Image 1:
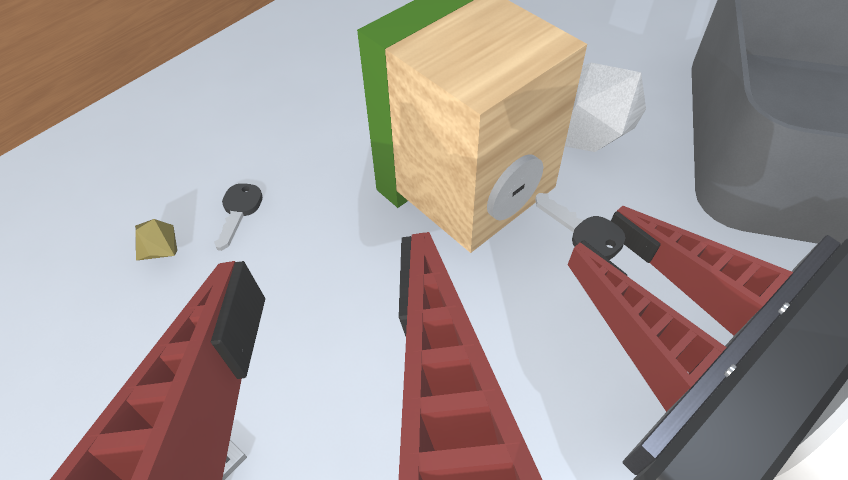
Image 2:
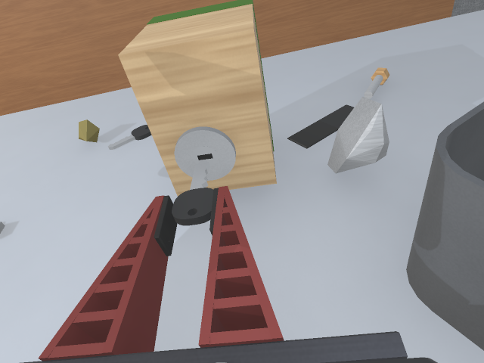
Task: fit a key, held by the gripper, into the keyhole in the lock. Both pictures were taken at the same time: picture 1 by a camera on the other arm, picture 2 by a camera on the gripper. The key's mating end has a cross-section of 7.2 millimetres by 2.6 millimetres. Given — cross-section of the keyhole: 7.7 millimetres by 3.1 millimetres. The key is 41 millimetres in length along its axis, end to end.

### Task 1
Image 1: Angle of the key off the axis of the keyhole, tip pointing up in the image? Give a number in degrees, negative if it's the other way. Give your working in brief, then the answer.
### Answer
Tip at (537, 196)
30 mm back along its center line: (594, 236)
If it were straight, that would be at (594, 237)
The difference has a component of 1.7 px up in the image
At about 2.54 px/mm, that's 1.7 / 2.54 = 0.7 mm
Its back end leans asin(0.7 / 30) = 1° that way, so its tip points down in the image
Final answer: -1

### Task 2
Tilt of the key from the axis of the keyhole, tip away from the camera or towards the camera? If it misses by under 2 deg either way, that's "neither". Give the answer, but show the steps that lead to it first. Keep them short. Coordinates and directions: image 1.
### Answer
Tip at (537, 196)
30 mm back along its center line: (594, 236)
If it were straight, that would be at (594, 237)
The difference has a component of 0.5 px towards the camera
At about 0.68 px/mm, that's 0.5 / 0.68 = 0.7 mm
Its back end leans asin(0.7 / 30) = 1° that way, so its tip points away from the camera
Final answer: neither

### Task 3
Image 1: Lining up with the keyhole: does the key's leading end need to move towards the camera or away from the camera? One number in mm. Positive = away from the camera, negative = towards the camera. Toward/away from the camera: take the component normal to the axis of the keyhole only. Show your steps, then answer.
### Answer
Image 1: tip at (537, 196), keyhole at (518, 190)
Image 2: tip at (204, 162), keyhole at (205, 156)
Let g be the gap along the axis, d the offset away from image 1's camera, and s the offset downward in image 1
s ≈ -2.7 mm
In image 1 it looks 7.9 mm out along the axis: 0.92 g + 0.39 d = 7.9
In image 2 it looks 0.0 mm across the axis (right is positive): 0.86 d - 0.51 s = 0.0
Solving: g = 9.3 mm, d = -1.6 mm
Final answer: 1.6
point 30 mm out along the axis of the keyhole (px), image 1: (572, 230)
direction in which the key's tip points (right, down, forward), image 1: [-0.68, -0.56, 0.48]
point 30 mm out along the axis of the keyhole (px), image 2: (198, 195)
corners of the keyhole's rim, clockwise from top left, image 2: (197, 155), (211, 153), (213, 158), (198, 160)
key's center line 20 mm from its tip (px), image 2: (199, 188)
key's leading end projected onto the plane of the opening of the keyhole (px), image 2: (206, 152)
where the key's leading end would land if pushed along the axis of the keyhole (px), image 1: (521, 184)
